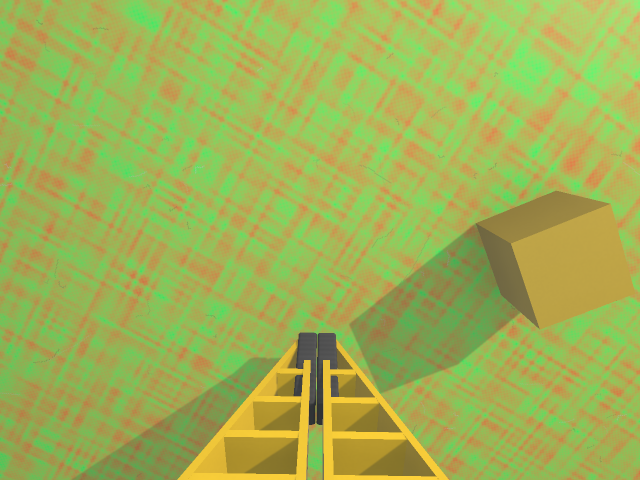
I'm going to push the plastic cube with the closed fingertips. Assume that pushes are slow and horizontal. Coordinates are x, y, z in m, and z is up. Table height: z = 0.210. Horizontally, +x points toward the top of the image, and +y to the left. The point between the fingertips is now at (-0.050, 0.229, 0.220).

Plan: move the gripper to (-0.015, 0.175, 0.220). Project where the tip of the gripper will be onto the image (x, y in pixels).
(500, 234)

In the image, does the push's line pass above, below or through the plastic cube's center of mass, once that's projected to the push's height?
Above it

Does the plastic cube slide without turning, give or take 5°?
No

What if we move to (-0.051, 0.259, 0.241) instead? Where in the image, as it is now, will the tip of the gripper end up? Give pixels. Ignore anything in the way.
(203, 382)

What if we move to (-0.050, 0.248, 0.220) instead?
(257, 342)
